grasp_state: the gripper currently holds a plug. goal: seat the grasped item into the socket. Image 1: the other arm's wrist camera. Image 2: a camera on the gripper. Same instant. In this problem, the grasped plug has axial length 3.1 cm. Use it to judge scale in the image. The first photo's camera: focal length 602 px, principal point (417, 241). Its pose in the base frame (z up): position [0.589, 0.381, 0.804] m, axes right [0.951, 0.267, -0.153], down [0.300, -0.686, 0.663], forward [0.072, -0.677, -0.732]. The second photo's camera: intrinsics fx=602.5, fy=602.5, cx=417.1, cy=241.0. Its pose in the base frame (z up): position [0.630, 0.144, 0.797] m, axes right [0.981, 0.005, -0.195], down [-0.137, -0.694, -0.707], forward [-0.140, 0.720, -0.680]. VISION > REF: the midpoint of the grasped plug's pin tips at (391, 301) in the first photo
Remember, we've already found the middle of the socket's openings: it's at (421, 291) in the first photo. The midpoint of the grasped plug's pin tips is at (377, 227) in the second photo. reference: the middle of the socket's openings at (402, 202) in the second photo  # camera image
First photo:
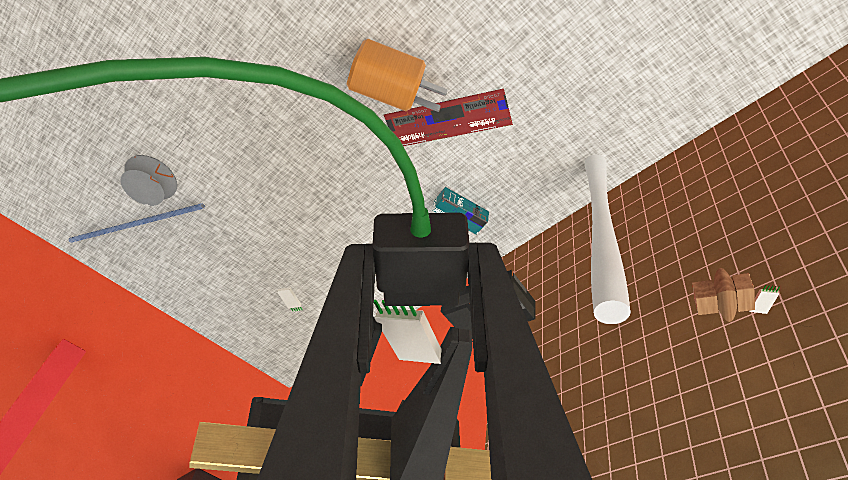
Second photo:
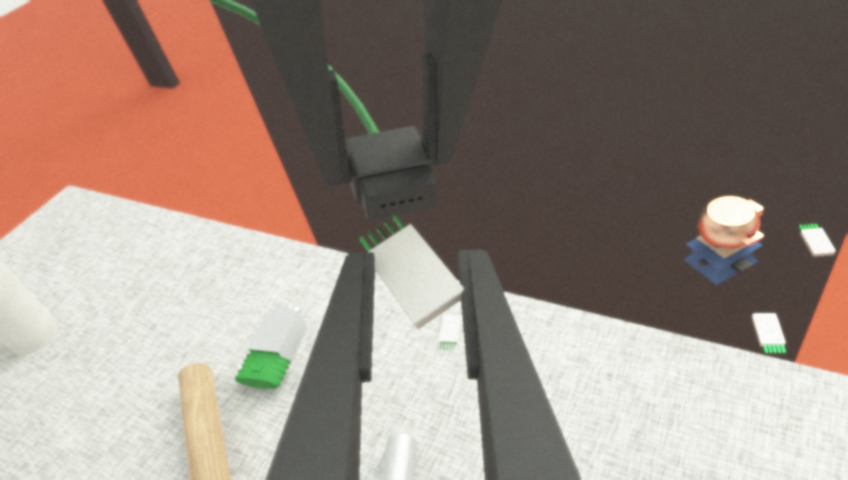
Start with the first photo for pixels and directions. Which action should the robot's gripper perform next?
Tilt the plug's back end 15° left, pivoting on its tip. Twist it 15° clockwise, as seen from its back end. Shift the plug 8 mm right and 1 mm toward the camera. Then slide it straight in.
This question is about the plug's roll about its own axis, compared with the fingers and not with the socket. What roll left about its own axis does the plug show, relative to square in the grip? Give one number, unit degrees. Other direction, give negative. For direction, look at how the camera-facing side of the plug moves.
15
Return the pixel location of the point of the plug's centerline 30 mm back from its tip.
(421, 356)
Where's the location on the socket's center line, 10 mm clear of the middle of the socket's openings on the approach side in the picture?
(421, 313)
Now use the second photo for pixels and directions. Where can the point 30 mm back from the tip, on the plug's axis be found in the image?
(440, 308)
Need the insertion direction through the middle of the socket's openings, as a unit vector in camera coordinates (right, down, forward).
[-0.28, -0.71, 0.65]
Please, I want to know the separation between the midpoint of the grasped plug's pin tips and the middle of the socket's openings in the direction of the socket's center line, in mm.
6 mm
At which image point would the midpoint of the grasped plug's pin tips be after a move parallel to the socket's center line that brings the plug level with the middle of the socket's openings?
(372, 212)
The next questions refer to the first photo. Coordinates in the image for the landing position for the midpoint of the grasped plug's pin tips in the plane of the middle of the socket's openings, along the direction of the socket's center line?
(390, 288)
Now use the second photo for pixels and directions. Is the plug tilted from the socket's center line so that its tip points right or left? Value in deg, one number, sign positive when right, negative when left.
-15
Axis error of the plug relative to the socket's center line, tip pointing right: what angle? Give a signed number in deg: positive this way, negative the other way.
-15
